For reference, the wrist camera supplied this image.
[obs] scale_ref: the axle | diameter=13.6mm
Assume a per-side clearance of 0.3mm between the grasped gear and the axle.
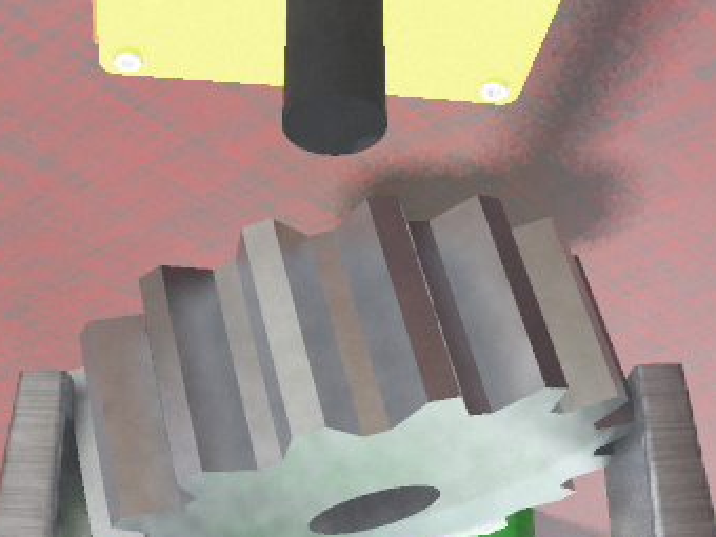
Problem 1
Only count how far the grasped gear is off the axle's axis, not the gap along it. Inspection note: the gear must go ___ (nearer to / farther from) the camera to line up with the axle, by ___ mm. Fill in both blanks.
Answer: Farther from, 5.7 mm
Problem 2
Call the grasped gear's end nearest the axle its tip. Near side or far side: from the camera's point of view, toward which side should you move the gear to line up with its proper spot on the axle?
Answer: Far side
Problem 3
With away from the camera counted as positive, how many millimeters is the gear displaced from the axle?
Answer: -5.7 mm
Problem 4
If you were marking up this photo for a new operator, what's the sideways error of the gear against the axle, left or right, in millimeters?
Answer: Left, 0.7 mm
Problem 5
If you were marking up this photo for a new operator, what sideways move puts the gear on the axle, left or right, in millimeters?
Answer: Right, 0.7 mm
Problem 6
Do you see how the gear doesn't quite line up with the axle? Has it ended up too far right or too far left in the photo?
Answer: It's ended up too far left.
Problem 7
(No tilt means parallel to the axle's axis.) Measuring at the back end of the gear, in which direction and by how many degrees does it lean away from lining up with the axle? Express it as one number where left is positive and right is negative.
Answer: -13.7°
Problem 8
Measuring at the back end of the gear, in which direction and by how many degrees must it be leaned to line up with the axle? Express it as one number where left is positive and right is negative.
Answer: +13.7°
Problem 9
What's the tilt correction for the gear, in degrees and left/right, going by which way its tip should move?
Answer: 13.7° right
